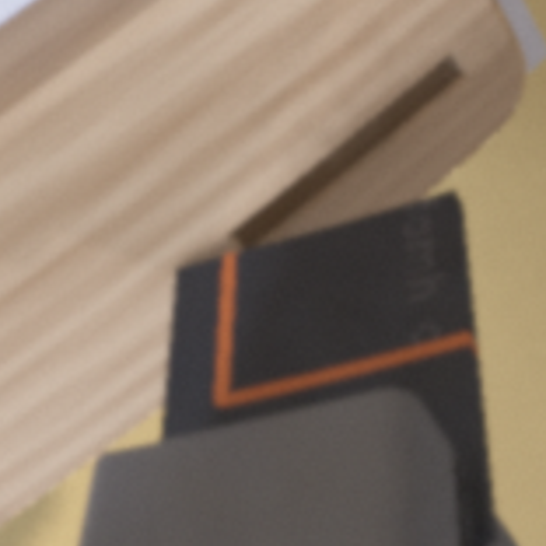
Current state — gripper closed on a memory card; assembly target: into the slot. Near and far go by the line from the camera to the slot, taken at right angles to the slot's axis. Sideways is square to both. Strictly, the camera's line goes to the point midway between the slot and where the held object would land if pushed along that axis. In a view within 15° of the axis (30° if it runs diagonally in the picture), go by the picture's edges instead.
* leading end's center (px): (317, 237)
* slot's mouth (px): (353, 154)
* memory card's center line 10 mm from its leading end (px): (317, 331)
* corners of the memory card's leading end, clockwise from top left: (175, 266), (454, 186), (463, 203), (187, 281)
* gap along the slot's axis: 0.67 cm
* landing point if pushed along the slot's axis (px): (278, 204)
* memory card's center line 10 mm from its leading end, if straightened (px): (382, 291)

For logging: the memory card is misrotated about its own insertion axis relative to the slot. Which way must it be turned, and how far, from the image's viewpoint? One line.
counterclockwise 2 degrees

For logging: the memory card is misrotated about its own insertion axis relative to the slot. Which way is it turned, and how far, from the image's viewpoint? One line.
clockwise 2 degrees

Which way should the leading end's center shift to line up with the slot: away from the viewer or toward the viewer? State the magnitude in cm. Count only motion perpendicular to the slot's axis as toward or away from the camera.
0.28 cm away

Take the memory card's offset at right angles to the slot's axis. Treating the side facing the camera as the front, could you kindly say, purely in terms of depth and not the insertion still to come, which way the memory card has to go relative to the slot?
Toward the back

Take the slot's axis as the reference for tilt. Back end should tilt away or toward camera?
away

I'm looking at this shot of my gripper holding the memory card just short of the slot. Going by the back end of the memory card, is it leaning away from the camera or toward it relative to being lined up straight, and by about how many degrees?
Toward the camera, 6°

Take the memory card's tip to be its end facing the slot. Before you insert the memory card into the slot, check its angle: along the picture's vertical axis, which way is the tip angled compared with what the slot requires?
Up

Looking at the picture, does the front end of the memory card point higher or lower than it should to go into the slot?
higher
